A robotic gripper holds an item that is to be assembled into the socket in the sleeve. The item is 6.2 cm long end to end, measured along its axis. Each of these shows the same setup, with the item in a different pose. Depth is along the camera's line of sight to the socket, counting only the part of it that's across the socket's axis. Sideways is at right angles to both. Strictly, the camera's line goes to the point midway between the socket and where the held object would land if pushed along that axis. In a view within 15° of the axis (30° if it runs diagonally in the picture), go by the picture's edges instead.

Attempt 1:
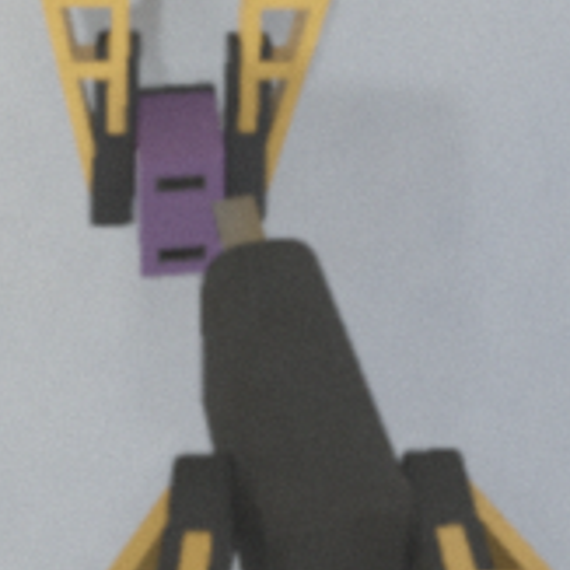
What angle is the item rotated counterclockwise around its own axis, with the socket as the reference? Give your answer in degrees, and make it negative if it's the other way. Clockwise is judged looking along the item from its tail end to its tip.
0
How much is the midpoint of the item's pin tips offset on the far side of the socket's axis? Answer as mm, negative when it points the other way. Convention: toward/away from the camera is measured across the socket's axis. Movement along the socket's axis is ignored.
-0.6
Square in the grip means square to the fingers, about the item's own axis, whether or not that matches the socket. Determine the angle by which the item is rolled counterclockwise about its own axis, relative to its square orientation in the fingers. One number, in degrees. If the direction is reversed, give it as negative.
0
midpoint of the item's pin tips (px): [230, 237]

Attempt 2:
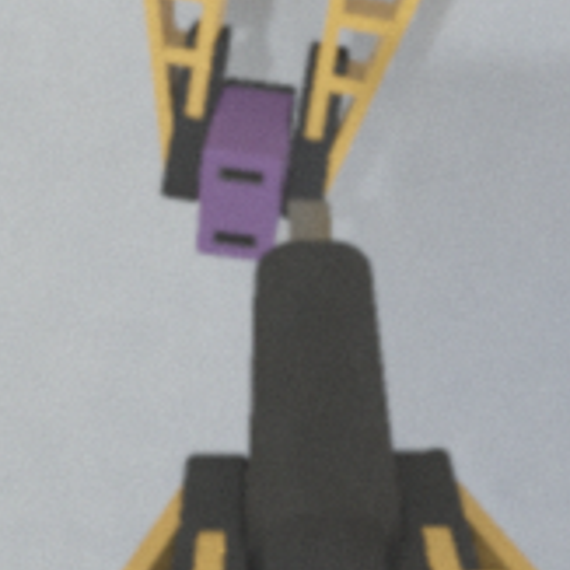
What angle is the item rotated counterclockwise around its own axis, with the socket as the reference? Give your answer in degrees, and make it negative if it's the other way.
4
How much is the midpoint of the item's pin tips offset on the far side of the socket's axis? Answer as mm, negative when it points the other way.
-8.8
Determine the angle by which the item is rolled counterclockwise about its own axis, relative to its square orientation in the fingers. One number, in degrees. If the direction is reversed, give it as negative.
0
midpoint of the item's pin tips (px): [308, 240]

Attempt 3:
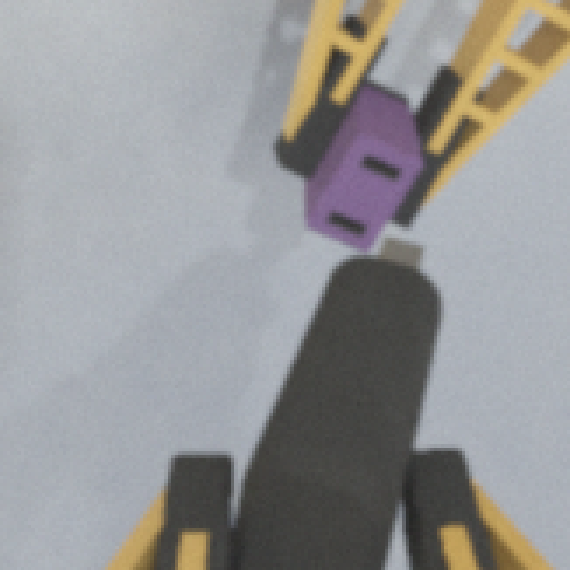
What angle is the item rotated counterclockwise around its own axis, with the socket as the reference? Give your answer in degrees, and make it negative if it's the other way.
19
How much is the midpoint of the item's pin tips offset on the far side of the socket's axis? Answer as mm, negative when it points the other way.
-4.9
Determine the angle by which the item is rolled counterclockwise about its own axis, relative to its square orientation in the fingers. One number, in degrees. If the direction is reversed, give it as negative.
-9
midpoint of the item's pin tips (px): [396, 282]

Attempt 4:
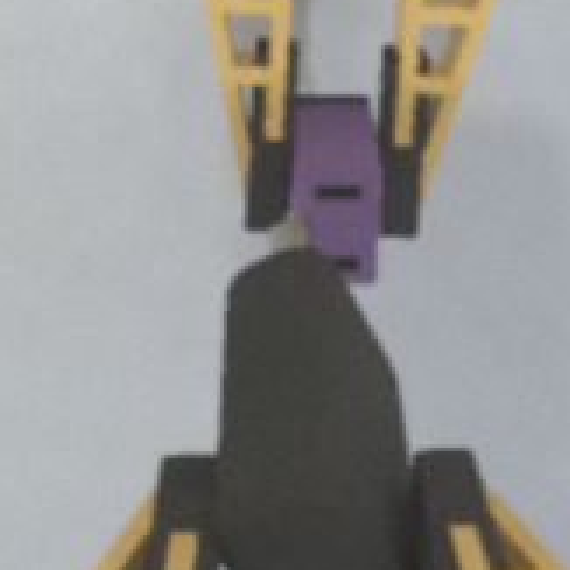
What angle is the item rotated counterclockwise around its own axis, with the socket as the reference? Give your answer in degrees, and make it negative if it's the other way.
27
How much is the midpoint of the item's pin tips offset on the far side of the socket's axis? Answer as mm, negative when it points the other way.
1.7
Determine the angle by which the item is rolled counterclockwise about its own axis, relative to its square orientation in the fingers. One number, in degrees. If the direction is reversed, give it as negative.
27
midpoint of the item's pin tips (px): [308, 256]

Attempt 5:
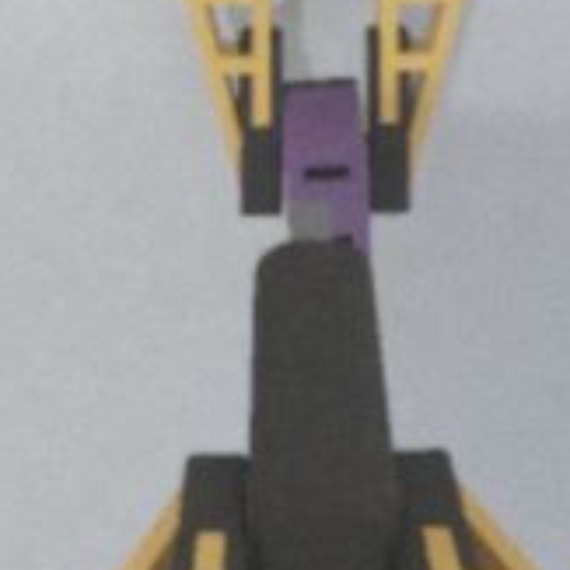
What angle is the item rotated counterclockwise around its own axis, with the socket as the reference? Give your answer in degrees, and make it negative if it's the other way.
-4
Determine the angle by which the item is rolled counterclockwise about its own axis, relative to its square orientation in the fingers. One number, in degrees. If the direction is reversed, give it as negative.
0
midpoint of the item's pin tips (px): [308, 240]

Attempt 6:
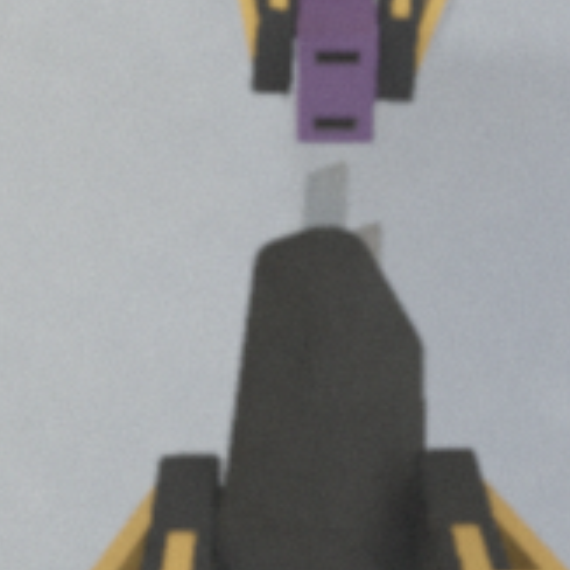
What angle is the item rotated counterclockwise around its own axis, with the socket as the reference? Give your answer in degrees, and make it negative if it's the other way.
26
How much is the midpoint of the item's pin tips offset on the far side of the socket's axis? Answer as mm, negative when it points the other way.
4.4
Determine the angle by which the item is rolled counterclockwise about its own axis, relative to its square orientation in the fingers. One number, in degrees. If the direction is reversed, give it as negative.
26
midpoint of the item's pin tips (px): [345, 199]

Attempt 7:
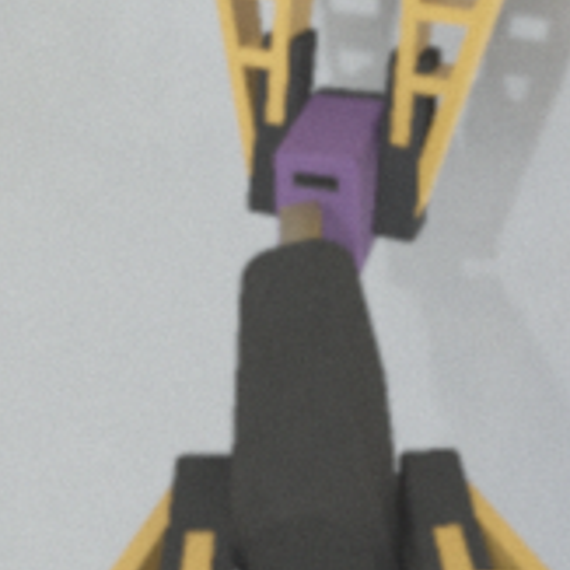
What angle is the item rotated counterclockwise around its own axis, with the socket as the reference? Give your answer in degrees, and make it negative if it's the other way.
11
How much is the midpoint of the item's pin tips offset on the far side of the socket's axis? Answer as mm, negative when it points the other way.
1.4
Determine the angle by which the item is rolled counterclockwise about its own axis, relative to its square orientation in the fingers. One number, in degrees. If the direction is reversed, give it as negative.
14
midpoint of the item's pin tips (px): [310, 240]
